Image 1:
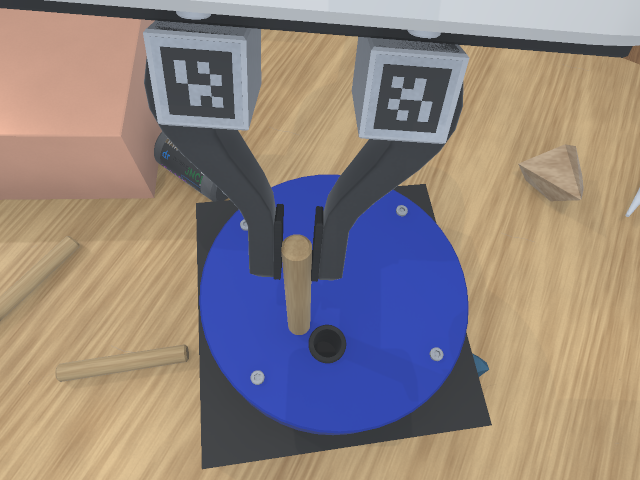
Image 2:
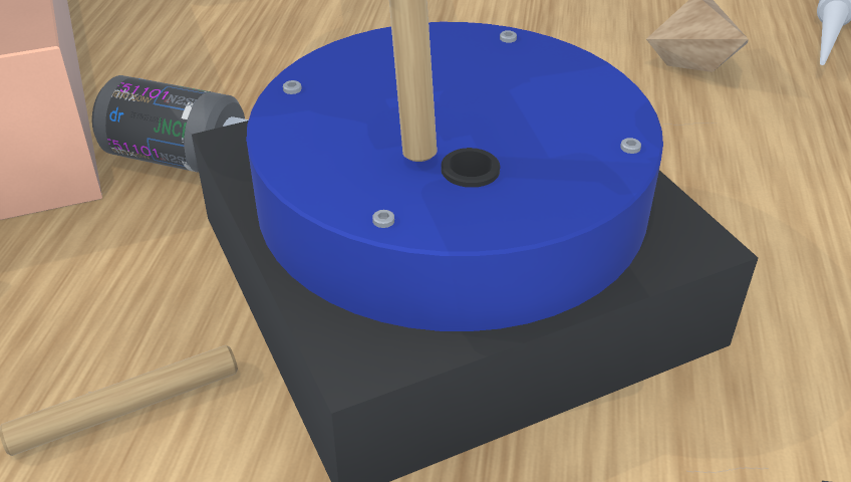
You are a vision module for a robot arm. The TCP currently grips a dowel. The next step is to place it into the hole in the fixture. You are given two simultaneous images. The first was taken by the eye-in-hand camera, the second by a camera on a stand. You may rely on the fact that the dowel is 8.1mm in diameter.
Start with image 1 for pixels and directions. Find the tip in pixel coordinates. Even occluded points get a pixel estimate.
[299, 325]
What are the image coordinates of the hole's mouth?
[327, 343]
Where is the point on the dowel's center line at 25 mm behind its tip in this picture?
[298, 297]
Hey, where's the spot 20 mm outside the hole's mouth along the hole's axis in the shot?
[332, 329]
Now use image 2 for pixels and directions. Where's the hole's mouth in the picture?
[470, 163]
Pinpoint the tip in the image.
[420, 154]
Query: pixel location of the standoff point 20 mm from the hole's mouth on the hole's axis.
[473, 90]
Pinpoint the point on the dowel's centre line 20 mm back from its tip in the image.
[414, 77]
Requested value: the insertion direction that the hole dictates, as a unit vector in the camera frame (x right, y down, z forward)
[-0.01, 0.76, 0.65]
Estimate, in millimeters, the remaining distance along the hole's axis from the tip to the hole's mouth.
0.6 mm
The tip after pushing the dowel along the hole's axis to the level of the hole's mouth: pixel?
[420, 156]
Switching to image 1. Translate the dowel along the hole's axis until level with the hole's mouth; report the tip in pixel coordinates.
[299, 325]
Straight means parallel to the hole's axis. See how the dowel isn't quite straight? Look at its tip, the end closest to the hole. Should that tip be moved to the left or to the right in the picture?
Left
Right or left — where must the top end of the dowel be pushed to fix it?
It must be pushed to the right.
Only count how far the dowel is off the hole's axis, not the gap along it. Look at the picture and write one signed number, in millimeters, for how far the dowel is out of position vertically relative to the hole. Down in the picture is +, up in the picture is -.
-6.2 mm
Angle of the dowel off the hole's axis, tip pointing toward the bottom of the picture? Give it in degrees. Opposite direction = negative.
6
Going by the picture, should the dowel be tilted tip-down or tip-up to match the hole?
tip-up
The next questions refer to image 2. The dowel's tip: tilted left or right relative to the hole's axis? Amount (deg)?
Right, 4°
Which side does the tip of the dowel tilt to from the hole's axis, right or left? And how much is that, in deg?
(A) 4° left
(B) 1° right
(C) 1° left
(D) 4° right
D
